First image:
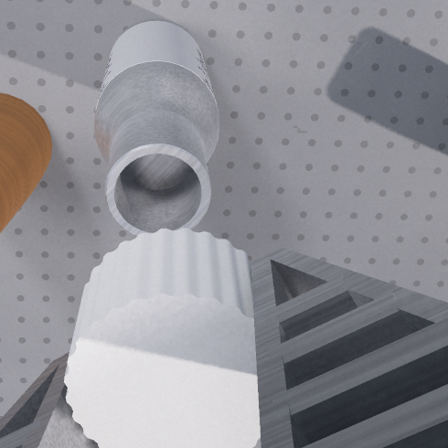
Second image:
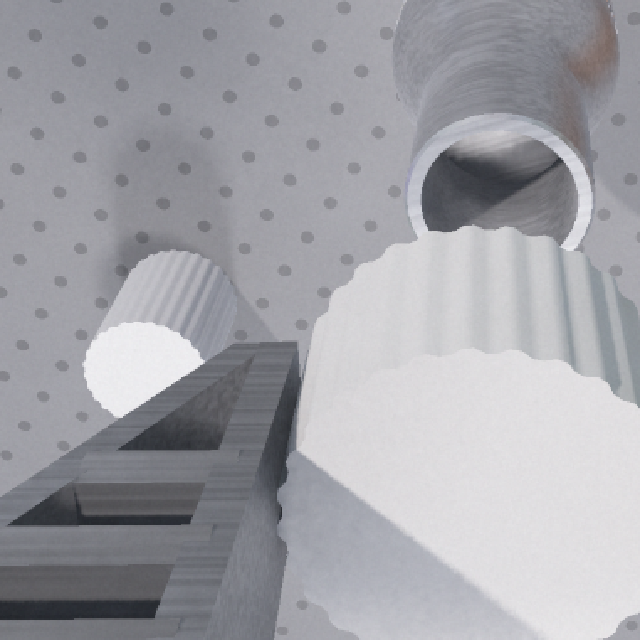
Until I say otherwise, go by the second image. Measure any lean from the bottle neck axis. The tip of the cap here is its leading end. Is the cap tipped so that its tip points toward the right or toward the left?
Its tip points toward the left.
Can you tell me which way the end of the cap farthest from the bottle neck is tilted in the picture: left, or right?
Right
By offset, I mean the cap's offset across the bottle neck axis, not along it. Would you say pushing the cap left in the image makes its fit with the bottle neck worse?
Yes
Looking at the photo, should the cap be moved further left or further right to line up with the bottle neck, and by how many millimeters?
Further right, 0.8 mm
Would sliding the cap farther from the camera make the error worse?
No
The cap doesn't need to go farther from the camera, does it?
Yes, it does.
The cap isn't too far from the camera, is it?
No, it isn't.
